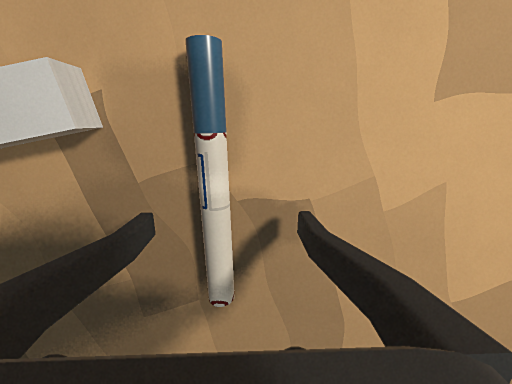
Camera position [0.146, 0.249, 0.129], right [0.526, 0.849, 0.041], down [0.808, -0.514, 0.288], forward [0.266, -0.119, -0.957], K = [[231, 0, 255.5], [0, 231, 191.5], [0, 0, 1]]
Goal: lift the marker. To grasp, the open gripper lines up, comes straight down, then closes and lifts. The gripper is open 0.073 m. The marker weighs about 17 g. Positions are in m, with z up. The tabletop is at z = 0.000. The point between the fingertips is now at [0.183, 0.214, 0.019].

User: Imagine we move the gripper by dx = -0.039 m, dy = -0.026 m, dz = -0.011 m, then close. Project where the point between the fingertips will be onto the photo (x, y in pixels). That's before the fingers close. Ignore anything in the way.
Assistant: [145, 182]

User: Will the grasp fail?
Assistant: Yes.
